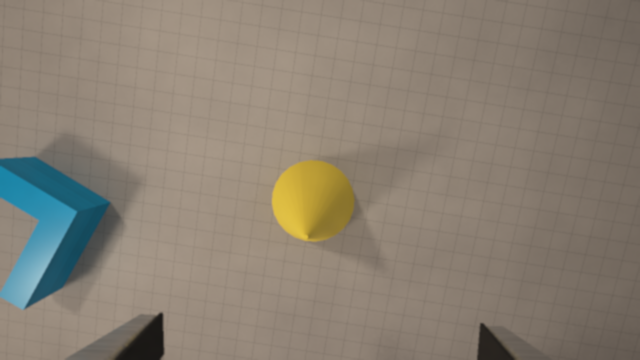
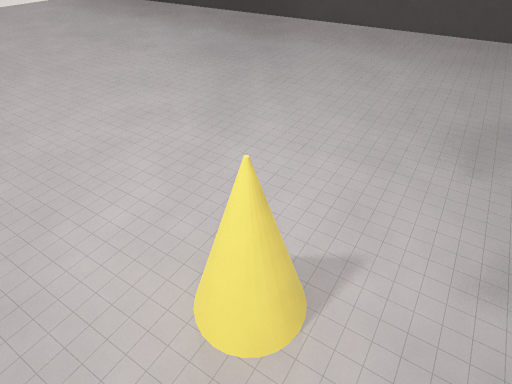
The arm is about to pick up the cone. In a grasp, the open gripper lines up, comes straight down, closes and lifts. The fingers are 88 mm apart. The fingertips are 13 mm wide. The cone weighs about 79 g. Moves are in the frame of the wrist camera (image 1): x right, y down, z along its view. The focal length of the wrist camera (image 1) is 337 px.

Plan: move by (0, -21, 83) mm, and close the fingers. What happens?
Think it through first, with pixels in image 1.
Open fingertips: (237, 221) and (404, 226)
Their height above the table: 67 mm
Way in: clear.
The fingers overlap it by 24 mm from their tips.
Width at the pads: 16 mm
Once gripped, the pads press on it about 20° from head-on.
Weight: about 79 g
Center of mass: (311, 207), 0 mm horizontally from the middle of where it's gripped
The pads can hold that.
Answer: It's held firmly, and lifts cleanly.

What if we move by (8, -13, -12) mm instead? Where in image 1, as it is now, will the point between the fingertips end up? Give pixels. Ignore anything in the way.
(350, 308)
